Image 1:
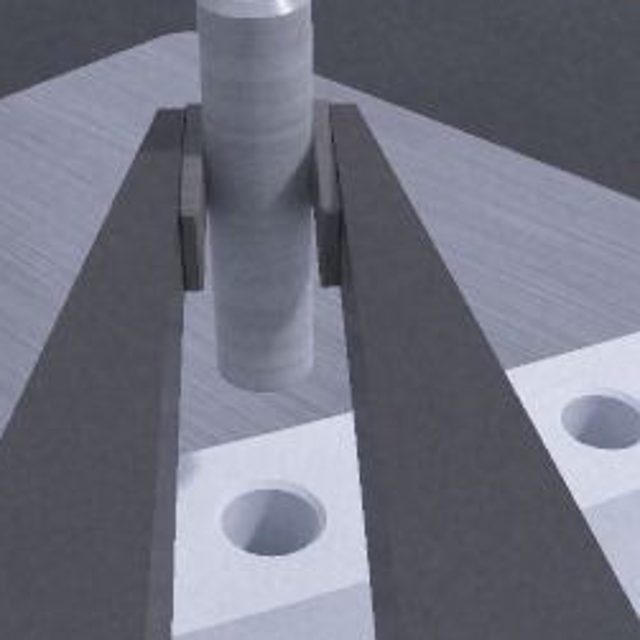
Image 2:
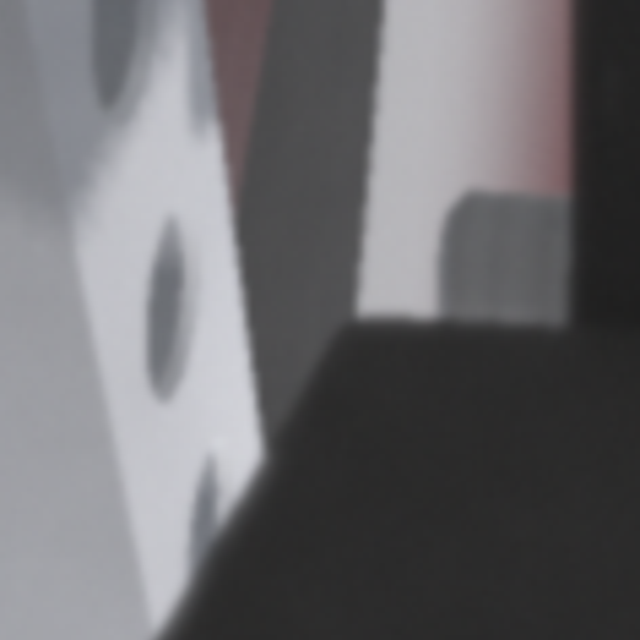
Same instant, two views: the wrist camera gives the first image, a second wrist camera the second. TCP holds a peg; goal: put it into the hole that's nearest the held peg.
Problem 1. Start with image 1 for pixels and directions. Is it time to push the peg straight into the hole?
No. Tilt the peg's rear end 3° right and 3° away from the camera, pivoting on its leading end. Move the peg 1.5 mm right and 8.8 mm toward the camera. Then guide it straight in.
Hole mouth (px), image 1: (269, 516)
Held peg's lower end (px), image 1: (264, 367)
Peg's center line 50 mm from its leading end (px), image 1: (255, 51)
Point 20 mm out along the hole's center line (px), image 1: (274, 412)
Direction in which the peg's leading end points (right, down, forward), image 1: [0.01, 0.87, 0.49]
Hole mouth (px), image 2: (174, 301)
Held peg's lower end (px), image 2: (448, 267)
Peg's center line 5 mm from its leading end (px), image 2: (506, 271)
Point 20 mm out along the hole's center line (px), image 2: (421, 322)
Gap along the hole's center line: 20.9 mm
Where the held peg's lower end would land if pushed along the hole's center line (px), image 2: (201, 246)
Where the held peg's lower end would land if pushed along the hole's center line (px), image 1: (261, 476)
